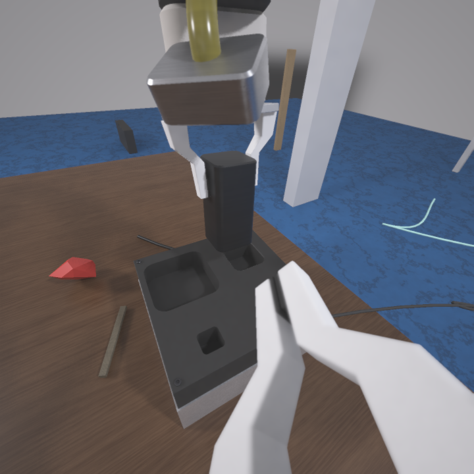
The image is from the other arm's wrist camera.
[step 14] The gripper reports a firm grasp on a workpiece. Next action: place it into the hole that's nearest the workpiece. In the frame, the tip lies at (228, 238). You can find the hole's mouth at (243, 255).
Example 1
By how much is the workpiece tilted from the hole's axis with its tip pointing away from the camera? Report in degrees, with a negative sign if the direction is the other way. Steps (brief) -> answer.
If it were straight, the workpiece would be seen about 50° from end-on
It's seen about 55° from end-on
Its upper end leans 55 - 50 = 5° away from the camera, so its tip points toward the camera
=> -5

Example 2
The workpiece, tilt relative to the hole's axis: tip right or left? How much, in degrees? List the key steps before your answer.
Tip at (228, 238)
50 mm back along its center line: (228, 195)
If it were straight, that would be at (229, 197)
The difference has a component of 1.4 px left
At about 1.07 px/mm, that's 1.4 / 1.07 = 1.3 mm
Its upper end leans asin(1.3 / 50) = 1° that way, so its tip points right
=> right, 1°

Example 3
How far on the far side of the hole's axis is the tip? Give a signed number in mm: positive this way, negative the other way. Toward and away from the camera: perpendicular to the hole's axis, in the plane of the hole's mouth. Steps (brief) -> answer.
Tip at (228, 238), hole at (243, 255)
Gap along the axis ≈ 37.3 mm
Pushed straight in, it lands at (227, 263)
Its miss has a component of 9.4 px toward the camera
Scale that way ≈ 0.59 px/mm
Offset = 9.4 / 0.59 = 15.9 mm
=> -15.9

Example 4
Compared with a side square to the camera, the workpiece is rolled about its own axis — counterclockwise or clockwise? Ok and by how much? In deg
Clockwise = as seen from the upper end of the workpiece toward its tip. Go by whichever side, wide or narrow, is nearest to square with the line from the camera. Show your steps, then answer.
Across its tip, its midline runs from (212, 243) to (243, 234)
Square to the camera, that would run from (210, 239) to (245, 238)
So it's rolled about 27° counterclockwise
=> counterclockwise, 27°

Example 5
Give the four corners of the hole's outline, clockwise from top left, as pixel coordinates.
(221, 250), (249, 240), (266, 260), (237, 271)

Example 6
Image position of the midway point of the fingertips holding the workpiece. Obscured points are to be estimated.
(228, 190)

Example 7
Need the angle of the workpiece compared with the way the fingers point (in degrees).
4°

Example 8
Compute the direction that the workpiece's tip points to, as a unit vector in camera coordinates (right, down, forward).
[-0.02, 0.83, 0.56]

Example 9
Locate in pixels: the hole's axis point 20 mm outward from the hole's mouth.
(244, 242)

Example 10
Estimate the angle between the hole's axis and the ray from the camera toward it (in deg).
47°
